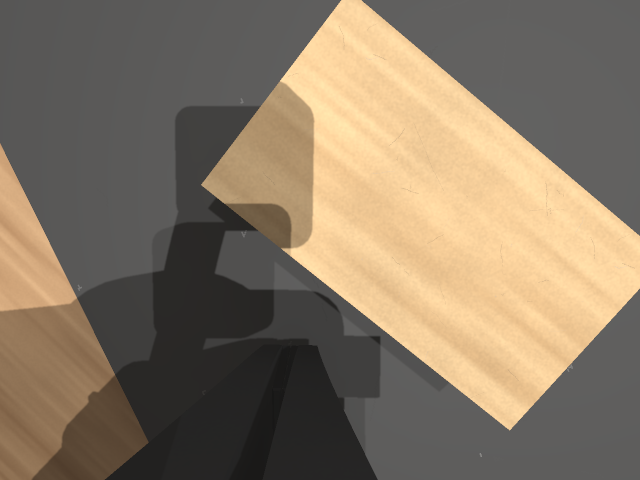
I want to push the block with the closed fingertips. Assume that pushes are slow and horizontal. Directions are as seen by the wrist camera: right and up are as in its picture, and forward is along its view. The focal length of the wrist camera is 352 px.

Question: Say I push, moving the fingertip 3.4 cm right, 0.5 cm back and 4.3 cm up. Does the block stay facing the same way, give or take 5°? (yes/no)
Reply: yes

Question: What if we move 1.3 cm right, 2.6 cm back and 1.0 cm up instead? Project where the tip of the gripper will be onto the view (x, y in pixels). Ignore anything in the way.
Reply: (337, 363)

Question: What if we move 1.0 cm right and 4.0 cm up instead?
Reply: (324, 235)

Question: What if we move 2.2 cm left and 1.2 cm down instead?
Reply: (217, 405)
